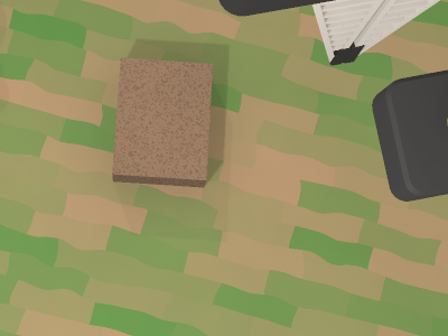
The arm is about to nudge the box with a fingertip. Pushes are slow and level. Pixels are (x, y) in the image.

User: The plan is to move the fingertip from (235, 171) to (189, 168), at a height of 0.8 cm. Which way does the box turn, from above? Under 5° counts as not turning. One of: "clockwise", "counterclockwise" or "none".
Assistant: clockwise
